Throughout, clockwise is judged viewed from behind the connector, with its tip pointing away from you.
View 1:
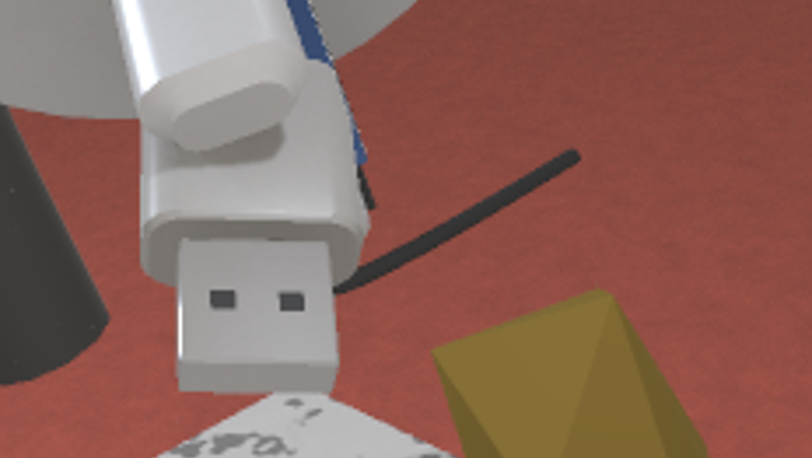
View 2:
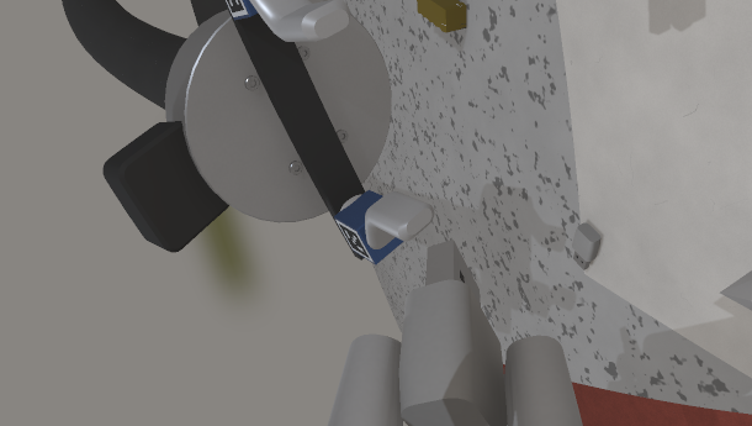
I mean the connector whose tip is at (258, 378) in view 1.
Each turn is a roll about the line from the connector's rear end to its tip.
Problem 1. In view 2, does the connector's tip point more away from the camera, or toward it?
away

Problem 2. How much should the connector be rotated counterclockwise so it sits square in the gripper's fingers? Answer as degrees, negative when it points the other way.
-22

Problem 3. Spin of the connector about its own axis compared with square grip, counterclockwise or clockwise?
counterclockwise
